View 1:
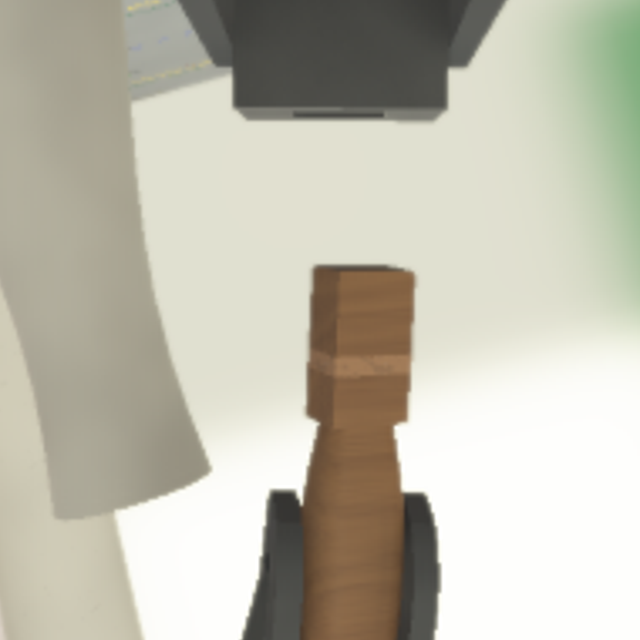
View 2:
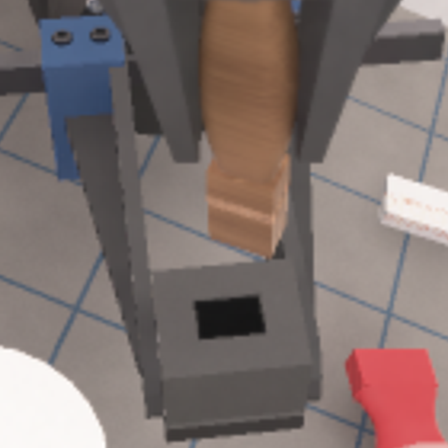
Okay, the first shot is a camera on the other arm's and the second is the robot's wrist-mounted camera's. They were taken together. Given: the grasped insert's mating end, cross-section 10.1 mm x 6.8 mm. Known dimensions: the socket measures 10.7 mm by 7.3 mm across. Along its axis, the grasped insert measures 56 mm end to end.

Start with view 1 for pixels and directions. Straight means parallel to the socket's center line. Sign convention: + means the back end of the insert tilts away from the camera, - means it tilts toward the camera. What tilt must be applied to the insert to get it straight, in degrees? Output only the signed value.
-3
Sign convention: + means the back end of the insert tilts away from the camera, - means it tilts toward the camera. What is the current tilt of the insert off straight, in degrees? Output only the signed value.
+3
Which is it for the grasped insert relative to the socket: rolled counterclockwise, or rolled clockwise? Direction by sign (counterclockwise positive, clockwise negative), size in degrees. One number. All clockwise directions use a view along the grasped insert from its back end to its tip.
-29
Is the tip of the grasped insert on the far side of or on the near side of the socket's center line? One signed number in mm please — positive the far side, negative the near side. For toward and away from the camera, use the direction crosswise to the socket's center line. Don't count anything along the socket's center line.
-3.4
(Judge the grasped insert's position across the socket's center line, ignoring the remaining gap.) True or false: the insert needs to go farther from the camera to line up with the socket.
True
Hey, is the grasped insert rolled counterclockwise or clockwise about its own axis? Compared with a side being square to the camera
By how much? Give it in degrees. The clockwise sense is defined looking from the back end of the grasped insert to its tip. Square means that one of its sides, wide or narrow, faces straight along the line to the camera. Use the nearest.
30° clockwise
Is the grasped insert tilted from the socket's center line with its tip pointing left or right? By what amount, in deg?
2° right
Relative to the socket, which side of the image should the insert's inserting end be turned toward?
Left
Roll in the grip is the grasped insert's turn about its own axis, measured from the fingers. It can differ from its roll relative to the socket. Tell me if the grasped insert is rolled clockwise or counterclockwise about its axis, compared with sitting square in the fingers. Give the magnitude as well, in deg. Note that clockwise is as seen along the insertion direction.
21° clockwise
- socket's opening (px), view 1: x=340, y=115
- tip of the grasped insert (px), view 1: x=363, y=268
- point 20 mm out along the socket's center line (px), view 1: x=338, y=280
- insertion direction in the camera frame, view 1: [0.01, -1.00, 0.02]
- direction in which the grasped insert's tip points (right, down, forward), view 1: [0.04, -1.00, -0.04]
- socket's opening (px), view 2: x=229, y=316
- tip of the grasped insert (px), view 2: x=247, y=232
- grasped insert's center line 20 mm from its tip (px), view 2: x=248, y=155
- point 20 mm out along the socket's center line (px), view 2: x=232, y=245
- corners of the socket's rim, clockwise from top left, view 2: x=194, y=300, x=258, y=294, x=264, y=332, x=199, y=338
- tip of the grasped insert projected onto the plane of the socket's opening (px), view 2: x=244, y=297
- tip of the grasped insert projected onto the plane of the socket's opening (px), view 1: x=365, y=112
